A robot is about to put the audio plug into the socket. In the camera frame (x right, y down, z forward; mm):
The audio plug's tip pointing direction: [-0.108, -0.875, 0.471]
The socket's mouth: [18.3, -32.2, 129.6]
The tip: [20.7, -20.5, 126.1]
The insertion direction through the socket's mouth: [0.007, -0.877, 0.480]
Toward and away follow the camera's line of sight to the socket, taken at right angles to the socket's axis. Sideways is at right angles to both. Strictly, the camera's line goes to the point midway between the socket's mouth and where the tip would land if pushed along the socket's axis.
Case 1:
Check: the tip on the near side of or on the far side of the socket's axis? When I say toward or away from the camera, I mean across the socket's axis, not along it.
far side
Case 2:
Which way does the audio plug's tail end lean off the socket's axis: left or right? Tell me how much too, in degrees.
6° right
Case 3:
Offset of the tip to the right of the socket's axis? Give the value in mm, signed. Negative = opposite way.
+2.0
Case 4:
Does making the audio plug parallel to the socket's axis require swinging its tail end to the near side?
yes
